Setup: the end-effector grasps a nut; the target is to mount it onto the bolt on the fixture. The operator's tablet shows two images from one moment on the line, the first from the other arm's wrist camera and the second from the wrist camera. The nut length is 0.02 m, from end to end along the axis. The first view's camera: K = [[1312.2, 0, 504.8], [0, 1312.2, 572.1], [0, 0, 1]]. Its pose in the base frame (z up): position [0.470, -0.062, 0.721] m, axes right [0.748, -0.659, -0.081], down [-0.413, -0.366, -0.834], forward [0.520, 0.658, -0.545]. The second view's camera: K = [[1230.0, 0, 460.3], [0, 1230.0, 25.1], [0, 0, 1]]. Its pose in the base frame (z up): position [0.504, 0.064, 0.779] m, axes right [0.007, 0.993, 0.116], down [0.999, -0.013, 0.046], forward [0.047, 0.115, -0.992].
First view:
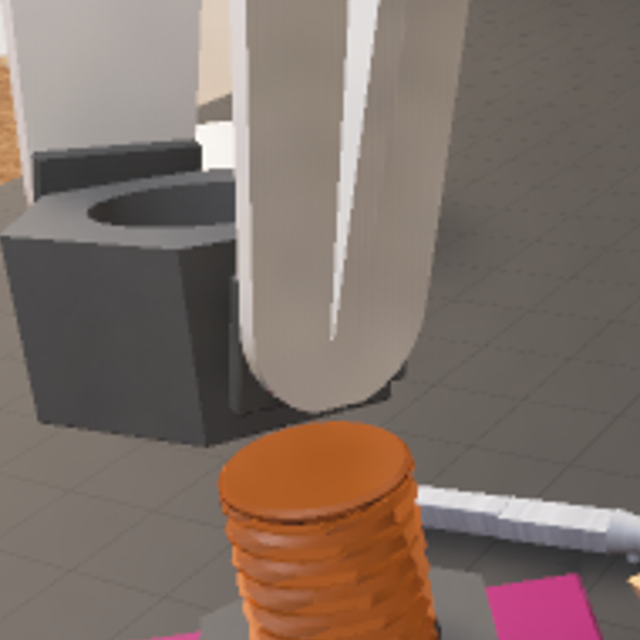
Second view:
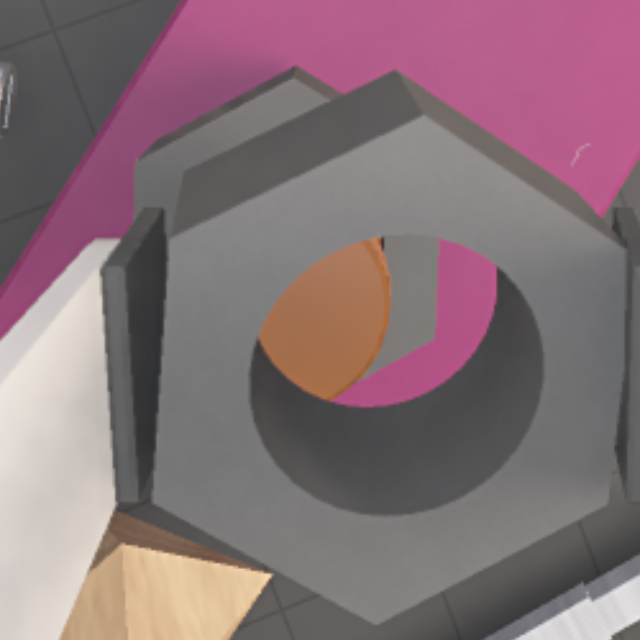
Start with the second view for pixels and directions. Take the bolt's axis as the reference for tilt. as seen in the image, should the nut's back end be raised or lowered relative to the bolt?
it should be raised.
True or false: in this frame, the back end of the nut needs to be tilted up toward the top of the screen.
True
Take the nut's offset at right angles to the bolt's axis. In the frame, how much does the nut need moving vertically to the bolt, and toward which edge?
4 mm, toward the bottom edge
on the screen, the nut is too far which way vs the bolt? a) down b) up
b
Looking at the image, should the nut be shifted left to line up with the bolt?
Yes
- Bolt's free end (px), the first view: (314, 463)
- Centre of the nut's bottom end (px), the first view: (225, 379)
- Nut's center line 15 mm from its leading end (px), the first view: (208, 251)
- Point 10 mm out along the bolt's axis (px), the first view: (299, 386)
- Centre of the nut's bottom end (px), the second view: (375, 289)
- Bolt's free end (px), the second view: (281, 308)
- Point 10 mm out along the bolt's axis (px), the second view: (278, 336)
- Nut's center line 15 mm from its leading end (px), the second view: (392, 351)
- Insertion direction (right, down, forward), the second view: [-0.12, -0.05, 0.99]
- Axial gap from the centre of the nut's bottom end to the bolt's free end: 10 mm
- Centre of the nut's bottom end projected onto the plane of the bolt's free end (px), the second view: (371, 266)
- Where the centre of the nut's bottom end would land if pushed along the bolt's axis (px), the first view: (241, 452)
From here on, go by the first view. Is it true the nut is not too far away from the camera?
No
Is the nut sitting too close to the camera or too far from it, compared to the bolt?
Too far
